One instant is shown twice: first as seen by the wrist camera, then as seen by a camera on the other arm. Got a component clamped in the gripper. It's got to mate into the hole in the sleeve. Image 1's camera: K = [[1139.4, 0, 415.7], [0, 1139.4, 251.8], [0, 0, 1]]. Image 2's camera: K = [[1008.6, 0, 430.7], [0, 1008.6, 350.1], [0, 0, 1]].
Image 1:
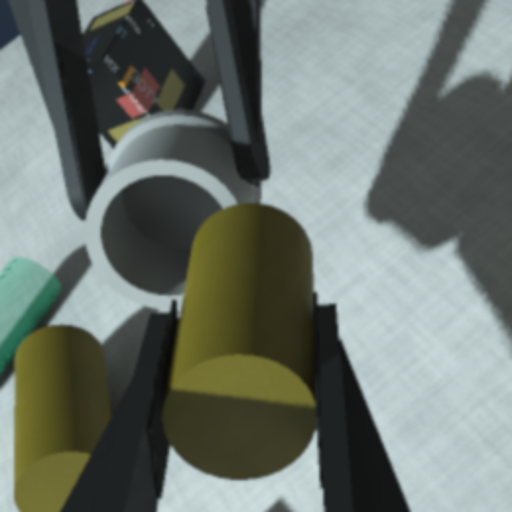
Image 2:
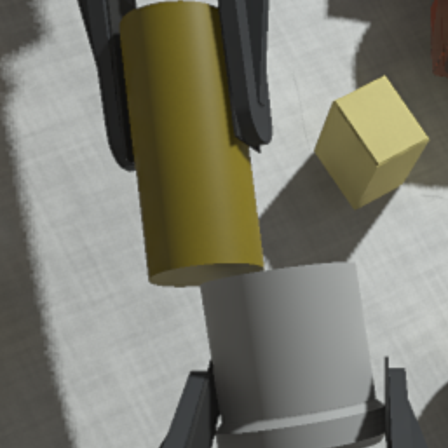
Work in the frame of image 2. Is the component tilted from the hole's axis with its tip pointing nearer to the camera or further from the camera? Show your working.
Tip at (207, 275)
50 mm back along its center line: (179, 42)
If it were straight, that would be at (169, 32)
The difference has a component of 8.5 px further from the camera
At about 1.52 px/mm, that's 8.5 / 1.52 = 5.6 mm
Its back end leans asin(5.6 / 50) = 6° that way, so its tip points nearer to the camera
Final answer: Nearer
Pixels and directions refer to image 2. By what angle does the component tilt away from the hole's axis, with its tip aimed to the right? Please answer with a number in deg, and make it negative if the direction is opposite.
-2
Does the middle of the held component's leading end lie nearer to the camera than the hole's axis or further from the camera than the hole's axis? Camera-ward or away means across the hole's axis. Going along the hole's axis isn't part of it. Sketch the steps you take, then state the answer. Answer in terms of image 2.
Image 2: tip at (207, 275), hole at (278, 274)
Image 1: tip at (252, 257), hole at (166, 236)
Let g be the gap along the axis, d the offset away from image 2's camera, and s the offset to the right in image 2
s ≈ -14.0 mm
In image 2 it looks 1.8 mm out along the axis: 1.0 g - 0.07 d = 1.8
In image 1 it looks 16.8 mm across the axis (right is positive): 0.7 d - 0.72 s = 16.8
Solving: g = 2.5 mm, d = 9.6 mm
Final answer: Further
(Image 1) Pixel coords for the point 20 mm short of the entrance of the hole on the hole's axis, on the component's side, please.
(152, 275)
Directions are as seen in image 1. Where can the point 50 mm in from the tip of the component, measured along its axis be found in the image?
(241, 406)
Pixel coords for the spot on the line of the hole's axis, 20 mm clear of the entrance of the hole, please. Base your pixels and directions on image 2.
(263, 174)
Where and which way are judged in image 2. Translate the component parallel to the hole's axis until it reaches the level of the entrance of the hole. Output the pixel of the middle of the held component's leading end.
(209, 287)
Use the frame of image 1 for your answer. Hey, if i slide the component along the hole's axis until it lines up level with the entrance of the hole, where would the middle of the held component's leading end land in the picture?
(253, 252)
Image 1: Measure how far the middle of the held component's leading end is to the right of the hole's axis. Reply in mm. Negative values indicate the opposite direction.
17.0
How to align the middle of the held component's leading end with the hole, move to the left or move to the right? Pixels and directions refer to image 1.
Left
